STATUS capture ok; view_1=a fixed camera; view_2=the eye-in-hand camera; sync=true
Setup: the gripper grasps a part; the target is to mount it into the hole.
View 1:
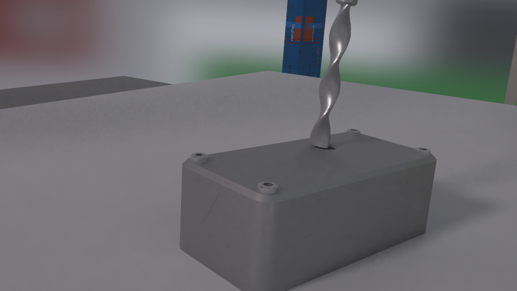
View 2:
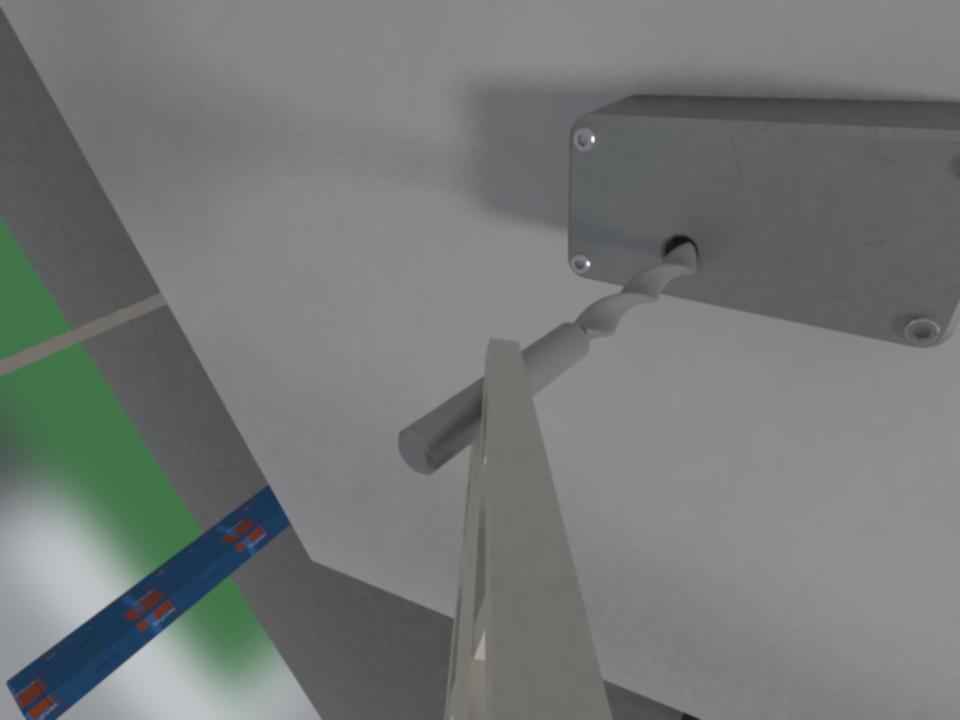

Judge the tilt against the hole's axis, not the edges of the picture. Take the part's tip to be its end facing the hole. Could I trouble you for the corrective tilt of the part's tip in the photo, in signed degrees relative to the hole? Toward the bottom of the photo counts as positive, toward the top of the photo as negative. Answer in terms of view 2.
-1.5°

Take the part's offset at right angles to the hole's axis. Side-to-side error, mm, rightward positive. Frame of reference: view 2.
3.0 mm

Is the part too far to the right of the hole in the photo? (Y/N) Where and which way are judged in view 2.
Y

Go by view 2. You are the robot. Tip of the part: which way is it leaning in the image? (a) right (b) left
a

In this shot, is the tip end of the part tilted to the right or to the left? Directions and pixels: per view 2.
It's tilted to the right.
